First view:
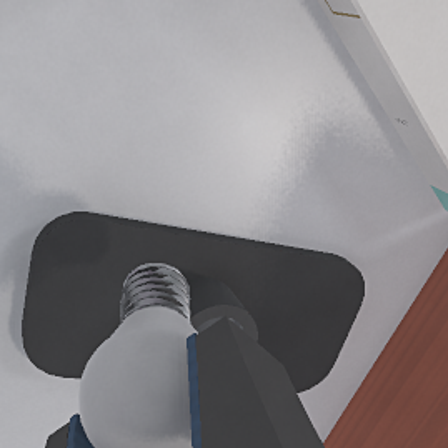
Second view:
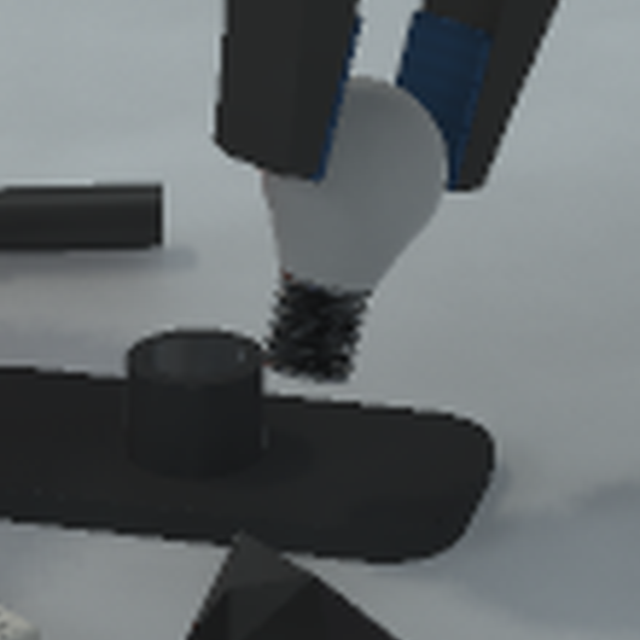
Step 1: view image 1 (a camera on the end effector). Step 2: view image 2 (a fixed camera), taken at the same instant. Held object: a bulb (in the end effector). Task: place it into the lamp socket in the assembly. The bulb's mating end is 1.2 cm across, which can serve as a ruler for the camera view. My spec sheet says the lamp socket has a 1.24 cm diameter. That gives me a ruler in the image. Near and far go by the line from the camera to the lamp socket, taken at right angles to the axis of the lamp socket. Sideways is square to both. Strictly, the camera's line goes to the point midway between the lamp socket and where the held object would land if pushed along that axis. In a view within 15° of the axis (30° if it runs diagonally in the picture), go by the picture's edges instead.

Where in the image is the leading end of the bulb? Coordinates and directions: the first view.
(155, 288)
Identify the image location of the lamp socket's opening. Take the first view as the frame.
(216, 344)
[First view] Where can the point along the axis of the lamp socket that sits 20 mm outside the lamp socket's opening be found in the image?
(252, 400)
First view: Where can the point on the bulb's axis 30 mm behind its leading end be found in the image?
(156, 421)
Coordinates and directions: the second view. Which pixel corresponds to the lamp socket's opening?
(195, 356)
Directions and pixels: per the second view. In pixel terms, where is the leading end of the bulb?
(303, 371)
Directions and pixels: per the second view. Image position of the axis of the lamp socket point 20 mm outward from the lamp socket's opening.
(194, 211)
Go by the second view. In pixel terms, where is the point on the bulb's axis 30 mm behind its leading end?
(361, 137)
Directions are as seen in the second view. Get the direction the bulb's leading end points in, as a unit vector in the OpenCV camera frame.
[-0.24, 0.97, 0.09]
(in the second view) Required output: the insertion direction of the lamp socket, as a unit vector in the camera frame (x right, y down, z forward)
[-0.03, 0.94, 0.34]
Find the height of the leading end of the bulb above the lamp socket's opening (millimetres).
5.4 mm
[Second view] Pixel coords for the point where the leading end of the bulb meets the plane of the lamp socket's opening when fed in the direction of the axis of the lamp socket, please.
(303, 411)
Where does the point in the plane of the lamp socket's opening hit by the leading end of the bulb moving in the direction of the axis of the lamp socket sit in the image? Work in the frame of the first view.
(148, 276)
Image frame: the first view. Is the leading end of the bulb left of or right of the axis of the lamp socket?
left
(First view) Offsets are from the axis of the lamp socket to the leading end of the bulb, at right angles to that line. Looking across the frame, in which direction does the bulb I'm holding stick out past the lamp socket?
To the left.
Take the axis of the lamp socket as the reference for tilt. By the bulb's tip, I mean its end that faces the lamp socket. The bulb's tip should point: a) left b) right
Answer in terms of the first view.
a
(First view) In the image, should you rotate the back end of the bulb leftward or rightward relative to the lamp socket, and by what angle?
Rightward, 17.9°
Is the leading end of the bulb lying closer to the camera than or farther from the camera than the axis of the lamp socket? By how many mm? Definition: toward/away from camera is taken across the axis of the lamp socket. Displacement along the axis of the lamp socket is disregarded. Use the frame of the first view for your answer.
closer, 21.3 mm
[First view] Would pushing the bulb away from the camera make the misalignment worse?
No
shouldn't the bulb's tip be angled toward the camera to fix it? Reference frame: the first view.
no
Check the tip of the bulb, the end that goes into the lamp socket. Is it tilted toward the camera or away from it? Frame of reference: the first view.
Toward the camera
